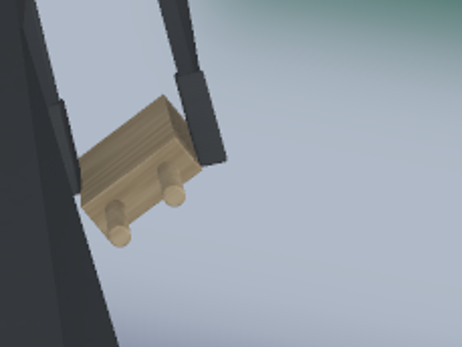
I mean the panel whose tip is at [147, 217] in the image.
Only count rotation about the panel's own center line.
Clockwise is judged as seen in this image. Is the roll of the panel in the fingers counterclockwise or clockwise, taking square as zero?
counterclockwise

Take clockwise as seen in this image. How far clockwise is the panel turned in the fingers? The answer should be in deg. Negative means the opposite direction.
-25
